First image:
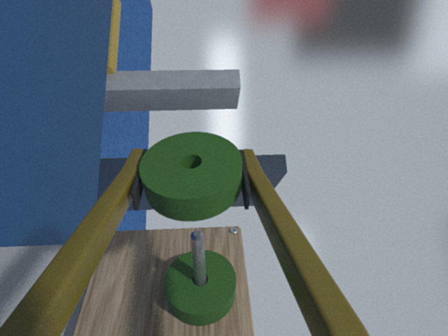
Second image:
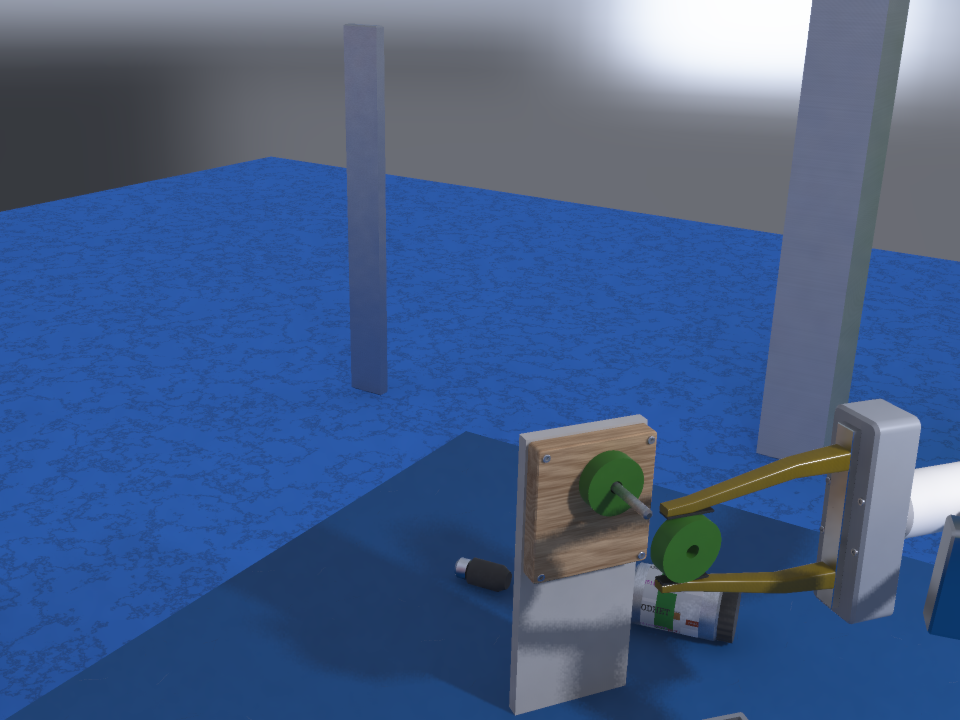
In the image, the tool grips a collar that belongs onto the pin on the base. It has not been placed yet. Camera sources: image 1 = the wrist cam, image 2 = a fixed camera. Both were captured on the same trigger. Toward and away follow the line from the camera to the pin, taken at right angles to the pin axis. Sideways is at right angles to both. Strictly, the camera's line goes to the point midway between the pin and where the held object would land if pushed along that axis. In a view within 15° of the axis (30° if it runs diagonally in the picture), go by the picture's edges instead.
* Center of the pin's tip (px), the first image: (197, 233)
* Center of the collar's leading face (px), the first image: (193, 184)
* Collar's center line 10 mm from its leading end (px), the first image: (191, 166)
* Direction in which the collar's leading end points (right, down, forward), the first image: [0.03, 0.74, 0.67]
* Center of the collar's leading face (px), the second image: (679, 540)
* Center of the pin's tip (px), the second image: (649, 515)
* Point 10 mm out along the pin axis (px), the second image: (658, 523)
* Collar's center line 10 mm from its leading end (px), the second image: (689, 549)
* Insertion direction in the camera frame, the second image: [-0.40, -0.33, 0.85]
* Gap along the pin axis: 33 mm
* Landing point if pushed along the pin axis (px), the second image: (649, 515)
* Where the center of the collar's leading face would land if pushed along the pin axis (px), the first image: (197, 233)
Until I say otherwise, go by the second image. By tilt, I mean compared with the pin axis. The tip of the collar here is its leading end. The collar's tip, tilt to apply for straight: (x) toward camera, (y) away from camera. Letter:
y
